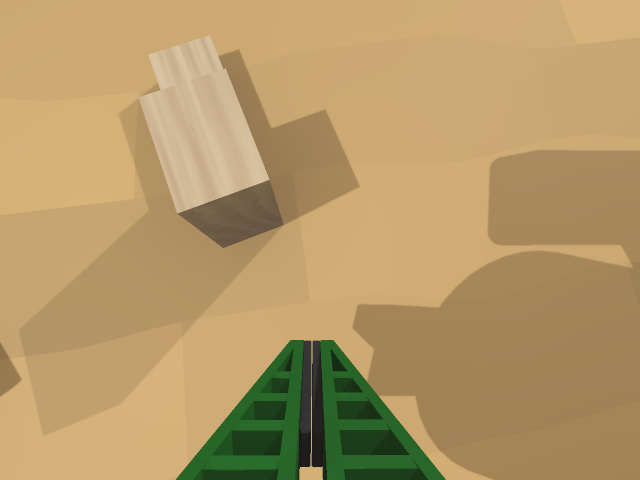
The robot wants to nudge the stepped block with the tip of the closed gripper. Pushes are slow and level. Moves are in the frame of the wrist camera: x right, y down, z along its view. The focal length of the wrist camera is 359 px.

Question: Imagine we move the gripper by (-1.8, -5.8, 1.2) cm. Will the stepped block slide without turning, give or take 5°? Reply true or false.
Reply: false

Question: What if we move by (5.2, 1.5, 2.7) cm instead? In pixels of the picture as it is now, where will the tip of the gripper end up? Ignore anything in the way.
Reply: (458, 372)
